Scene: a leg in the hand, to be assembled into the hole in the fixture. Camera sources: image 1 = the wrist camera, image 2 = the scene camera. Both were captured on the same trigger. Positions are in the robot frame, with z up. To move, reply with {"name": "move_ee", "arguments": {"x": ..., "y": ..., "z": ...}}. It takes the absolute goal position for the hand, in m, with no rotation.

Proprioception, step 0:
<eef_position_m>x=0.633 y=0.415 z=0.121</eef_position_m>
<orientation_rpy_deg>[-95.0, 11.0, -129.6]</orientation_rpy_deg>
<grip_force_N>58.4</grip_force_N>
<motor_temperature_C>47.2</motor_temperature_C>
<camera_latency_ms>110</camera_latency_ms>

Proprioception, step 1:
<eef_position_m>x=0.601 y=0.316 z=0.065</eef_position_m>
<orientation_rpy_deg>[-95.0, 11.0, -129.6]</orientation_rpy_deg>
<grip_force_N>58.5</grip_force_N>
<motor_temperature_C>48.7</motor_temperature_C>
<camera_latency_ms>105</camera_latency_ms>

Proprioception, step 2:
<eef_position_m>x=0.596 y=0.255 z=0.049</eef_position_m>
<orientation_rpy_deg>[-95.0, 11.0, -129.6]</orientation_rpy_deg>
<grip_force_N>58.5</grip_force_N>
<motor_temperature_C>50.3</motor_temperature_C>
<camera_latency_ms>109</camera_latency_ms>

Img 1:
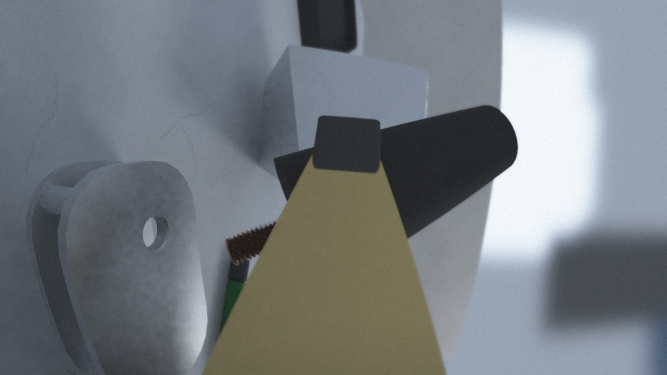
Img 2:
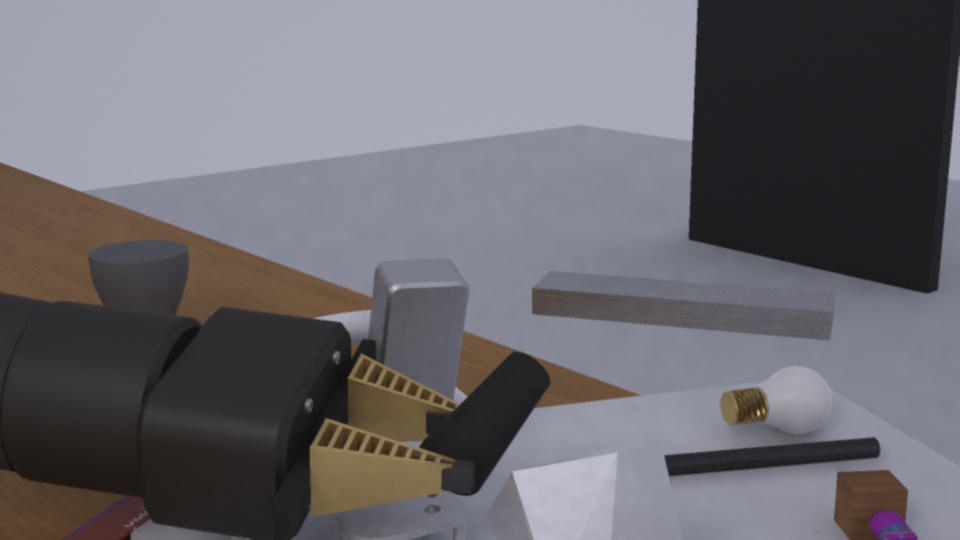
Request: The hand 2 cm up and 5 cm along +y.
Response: {"name": "move_ee", "arguments": {"x": 0.596, "y": 0.305, "z": 0.069}}

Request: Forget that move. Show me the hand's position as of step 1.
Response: x=0.601 y=0.316 z=0.065

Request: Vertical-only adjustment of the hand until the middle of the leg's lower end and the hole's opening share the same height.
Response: {"name": "move_ee", "arguments": {"x": 0.596, "y": 0.255, "z": 0.037}}
